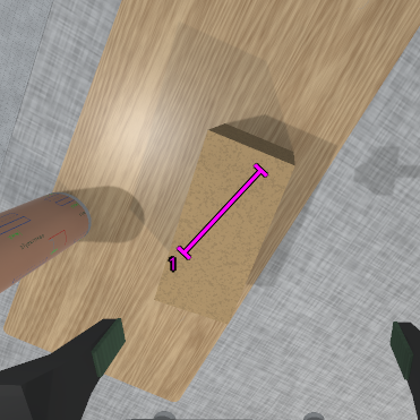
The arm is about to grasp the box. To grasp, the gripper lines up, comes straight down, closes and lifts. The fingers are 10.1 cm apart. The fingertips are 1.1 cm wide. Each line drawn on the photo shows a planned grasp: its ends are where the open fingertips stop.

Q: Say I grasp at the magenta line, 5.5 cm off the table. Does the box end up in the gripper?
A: No.
